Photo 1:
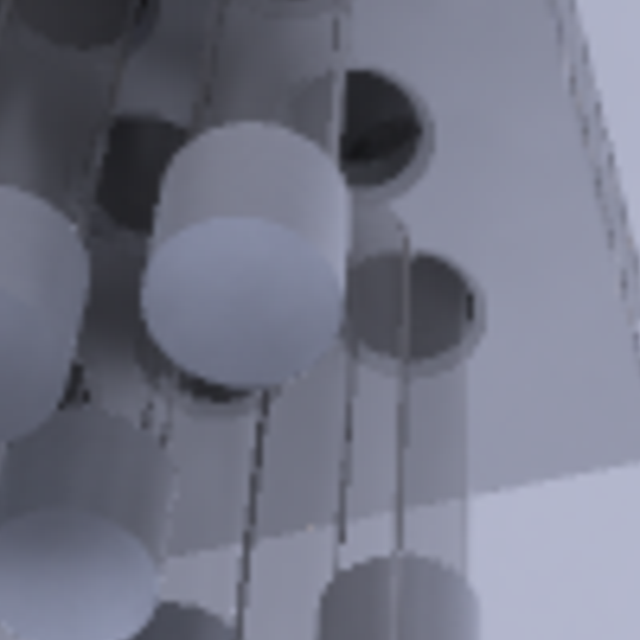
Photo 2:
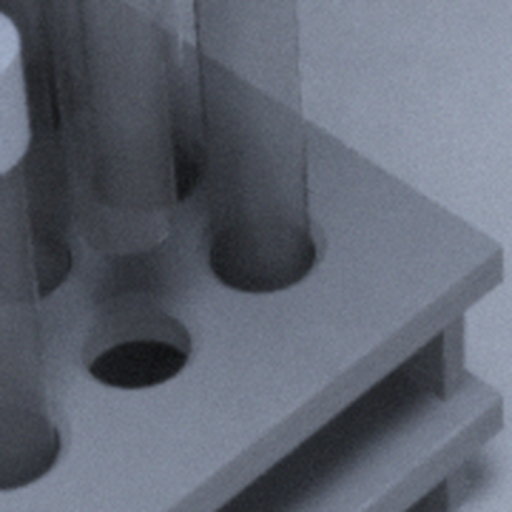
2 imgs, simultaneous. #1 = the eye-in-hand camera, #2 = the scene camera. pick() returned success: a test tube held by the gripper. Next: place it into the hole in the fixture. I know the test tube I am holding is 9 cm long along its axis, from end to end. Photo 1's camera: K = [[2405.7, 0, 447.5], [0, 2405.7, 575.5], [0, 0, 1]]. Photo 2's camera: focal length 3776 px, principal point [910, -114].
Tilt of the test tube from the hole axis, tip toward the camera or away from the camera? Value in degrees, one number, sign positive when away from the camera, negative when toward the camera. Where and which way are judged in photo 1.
0.0
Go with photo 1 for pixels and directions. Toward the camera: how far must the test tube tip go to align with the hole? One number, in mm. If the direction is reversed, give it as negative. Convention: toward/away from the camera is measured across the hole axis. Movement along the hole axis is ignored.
0
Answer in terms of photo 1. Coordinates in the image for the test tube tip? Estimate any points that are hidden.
[345, 243]
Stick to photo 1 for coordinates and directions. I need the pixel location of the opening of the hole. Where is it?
[353, 137]
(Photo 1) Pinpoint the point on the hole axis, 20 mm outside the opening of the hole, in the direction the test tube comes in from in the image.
[343, 273]
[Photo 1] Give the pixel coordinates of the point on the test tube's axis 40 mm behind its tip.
[319, 594]
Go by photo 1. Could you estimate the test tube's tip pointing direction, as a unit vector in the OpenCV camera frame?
[0.01, -0.62, 0.78]
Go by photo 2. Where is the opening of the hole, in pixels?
[135, 340]
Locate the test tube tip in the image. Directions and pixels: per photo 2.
[125, 221]
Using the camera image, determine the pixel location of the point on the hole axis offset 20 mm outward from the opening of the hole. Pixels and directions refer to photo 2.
[121, 192]
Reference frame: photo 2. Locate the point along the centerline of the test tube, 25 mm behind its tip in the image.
[105, 22]
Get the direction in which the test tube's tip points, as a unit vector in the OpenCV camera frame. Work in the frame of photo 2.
[-0.06, 0.76, 0.64]
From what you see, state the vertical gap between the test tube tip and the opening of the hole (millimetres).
16 mm
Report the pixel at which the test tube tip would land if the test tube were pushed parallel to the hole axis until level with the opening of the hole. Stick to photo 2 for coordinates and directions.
[137, 340]
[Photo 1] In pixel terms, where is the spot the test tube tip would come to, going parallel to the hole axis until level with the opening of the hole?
[353, 135]
